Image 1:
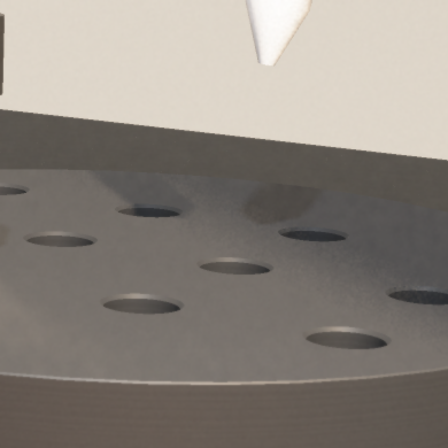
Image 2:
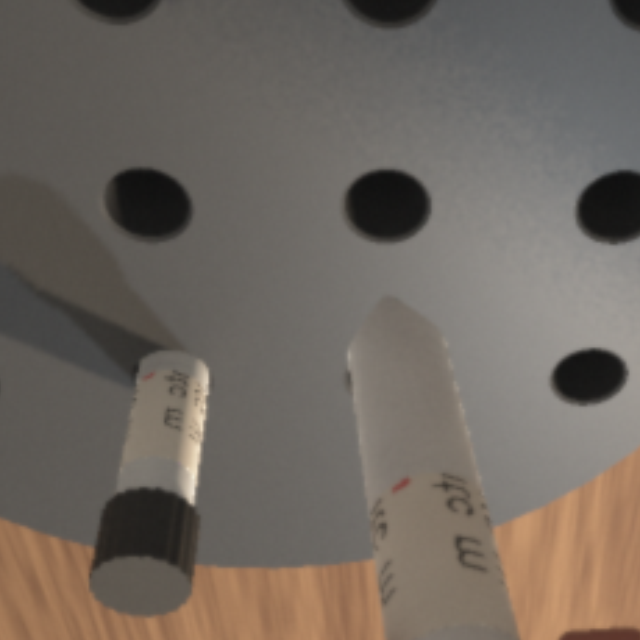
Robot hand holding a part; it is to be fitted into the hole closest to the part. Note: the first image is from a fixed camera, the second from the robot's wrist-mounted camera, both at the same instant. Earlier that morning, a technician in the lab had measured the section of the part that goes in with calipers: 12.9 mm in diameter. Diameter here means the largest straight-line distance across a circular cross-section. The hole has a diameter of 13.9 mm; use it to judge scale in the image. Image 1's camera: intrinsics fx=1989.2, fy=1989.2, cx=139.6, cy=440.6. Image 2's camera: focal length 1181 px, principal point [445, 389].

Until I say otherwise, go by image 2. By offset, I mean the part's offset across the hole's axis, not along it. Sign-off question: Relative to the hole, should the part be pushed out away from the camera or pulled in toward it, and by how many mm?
Out away from the camera, 10 mm
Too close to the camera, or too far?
Too close.
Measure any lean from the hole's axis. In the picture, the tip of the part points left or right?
left
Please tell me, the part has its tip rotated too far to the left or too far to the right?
Too far to the left.
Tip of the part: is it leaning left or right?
Left.
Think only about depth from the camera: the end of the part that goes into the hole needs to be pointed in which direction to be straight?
Toward the camera
